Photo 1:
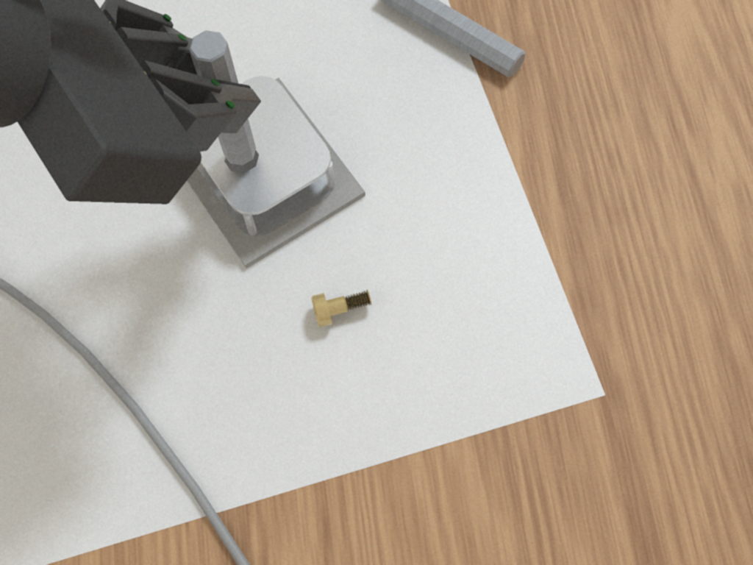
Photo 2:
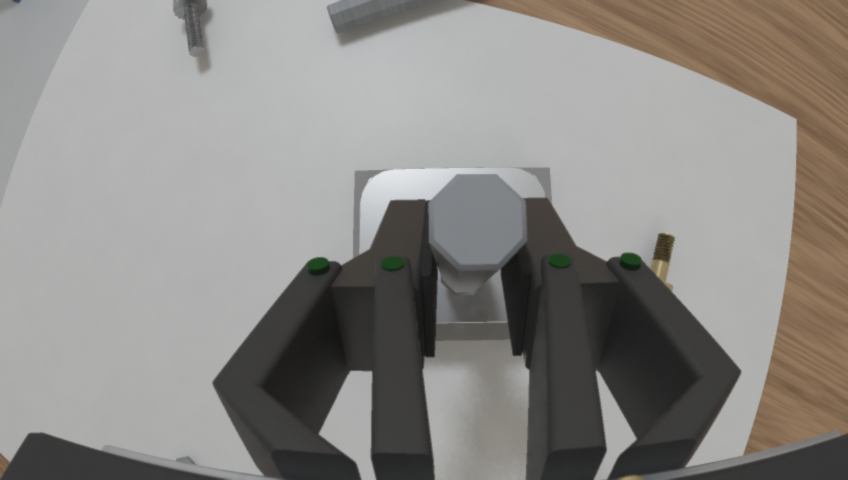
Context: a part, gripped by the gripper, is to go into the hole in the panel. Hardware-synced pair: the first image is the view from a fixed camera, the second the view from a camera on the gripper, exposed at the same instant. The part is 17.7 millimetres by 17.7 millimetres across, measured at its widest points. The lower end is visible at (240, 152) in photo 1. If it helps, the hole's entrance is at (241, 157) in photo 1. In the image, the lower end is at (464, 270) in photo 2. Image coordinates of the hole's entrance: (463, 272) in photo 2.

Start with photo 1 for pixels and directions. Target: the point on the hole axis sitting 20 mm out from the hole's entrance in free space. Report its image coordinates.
(236, 140)

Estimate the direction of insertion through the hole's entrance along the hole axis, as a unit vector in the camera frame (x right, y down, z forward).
[0.03, 0.38, 0.92]

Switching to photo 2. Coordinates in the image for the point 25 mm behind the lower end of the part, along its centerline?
(465, 264)

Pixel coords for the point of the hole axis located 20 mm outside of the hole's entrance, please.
(465, 267)

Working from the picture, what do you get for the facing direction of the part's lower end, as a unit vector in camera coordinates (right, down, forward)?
[0.06, 0.15, 0.99]

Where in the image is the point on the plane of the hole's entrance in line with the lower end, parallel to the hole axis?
(463, 271)

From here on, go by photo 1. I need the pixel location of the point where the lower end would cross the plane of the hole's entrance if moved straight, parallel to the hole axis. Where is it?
(241, 157)
